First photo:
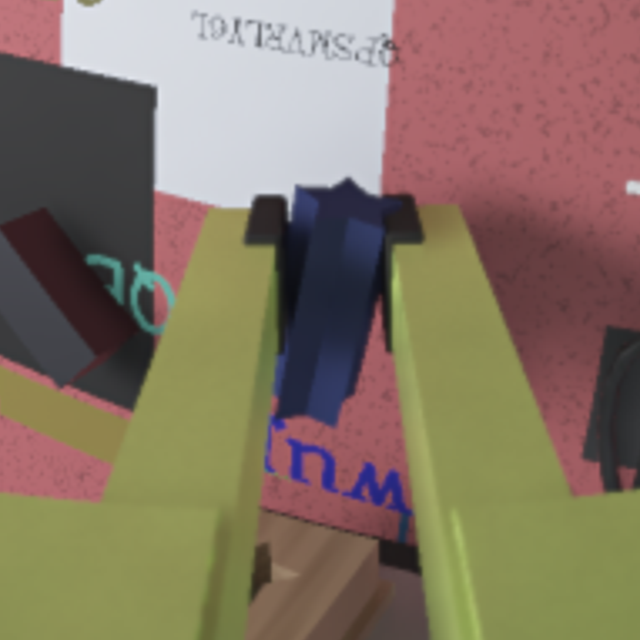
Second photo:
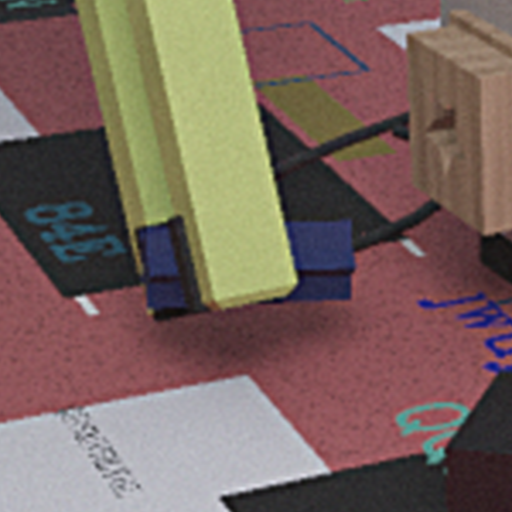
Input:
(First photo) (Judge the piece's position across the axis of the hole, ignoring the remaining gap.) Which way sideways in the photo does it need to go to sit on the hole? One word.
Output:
left

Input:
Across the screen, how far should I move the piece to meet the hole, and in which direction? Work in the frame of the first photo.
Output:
10 mm to the left

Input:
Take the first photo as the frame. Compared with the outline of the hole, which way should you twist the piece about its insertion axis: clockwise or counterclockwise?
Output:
Twist it clockwise.

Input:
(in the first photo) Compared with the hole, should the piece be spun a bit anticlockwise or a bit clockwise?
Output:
clockwise

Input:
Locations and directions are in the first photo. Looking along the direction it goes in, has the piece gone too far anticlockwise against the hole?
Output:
Yes

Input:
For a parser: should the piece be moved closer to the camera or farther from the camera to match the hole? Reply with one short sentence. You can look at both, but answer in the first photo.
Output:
It should be moved closer to the camera.

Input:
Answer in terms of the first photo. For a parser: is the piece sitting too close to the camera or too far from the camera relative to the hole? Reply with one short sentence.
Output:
It is too far from the camera.

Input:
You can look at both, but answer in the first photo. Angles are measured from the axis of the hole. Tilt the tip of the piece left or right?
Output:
Right

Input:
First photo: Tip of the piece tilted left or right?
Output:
Left

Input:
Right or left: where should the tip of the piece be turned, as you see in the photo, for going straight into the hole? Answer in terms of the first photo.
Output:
right

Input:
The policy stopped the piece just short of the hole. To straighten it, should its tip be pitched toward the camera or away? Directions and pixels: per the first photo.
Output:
Its tip should be pitched toward the camera.

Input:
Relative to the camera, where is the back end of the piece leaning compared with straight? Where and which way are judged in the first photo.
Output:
Toward the camera
